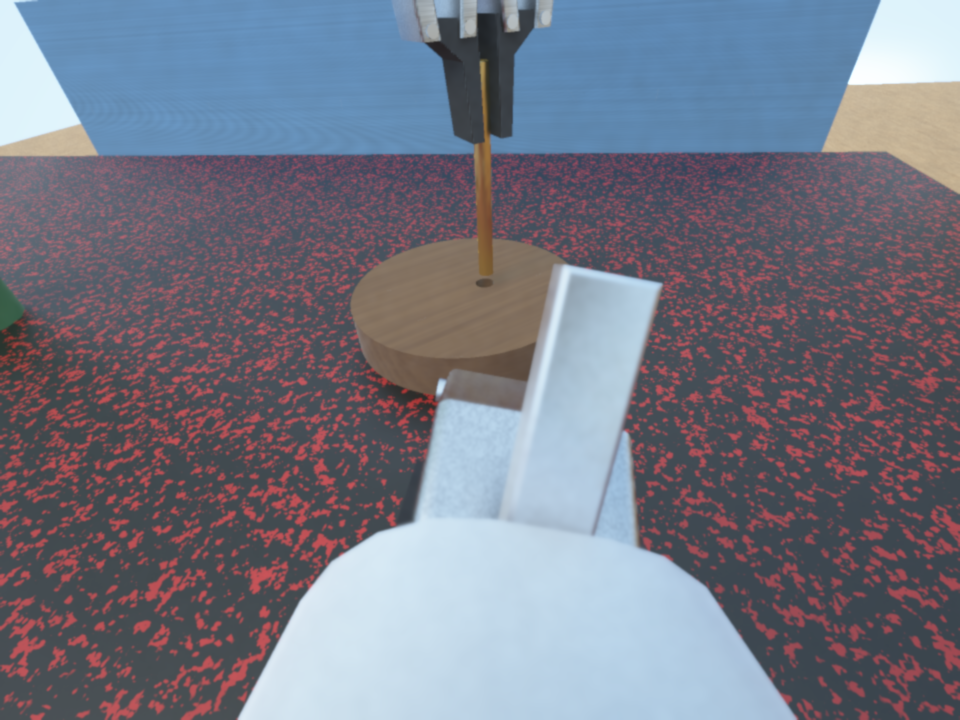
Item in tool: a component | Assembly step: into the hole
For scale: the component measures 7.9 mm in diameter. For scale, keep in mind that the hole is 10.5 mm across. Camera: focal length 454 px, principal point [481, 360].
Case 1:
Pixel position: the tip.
[486, 272]
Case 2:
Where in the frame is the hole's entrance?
[484, 282]
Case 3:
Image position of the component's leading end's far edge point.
[485, 269]
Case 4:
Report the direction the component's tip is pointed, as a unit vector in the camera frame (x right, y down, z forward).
[0.03, 0.77, 0.63]
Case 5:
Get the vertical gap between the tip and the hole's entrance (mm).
7.6 mm
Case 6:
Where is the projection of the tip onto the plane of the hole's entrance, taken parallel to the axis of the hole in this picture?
[486, 284]
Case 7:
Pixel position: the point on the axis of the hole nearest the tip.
[484, 270]
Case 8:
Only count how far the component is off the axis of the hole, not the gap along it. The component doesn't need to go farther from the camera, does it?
Yes, it does.
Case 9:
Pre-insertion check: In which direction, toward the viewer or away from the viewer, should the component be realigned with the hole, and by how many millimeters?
Away from the viewer, 2.2 mm
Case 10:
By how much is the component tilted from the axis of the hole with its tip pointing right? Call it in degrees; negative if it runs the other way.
-1
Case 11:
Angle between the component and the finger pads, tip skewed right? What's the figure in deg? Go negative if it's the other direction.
-2
